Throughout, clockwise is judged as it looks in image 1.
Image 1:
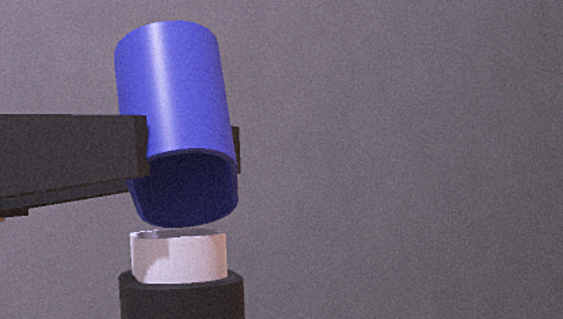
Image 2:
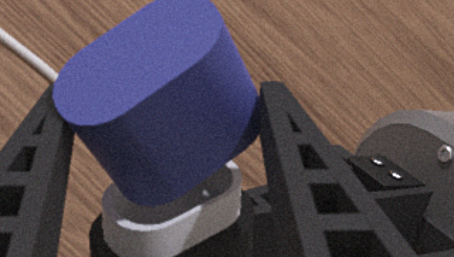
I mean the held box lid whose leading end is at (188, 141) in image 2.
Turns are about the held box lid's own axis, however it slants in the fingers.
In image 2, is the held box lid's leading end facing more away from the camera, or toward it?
Away

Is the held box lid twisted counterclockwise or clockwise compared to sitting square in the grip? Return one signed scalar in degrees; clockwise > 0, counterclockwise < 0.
28
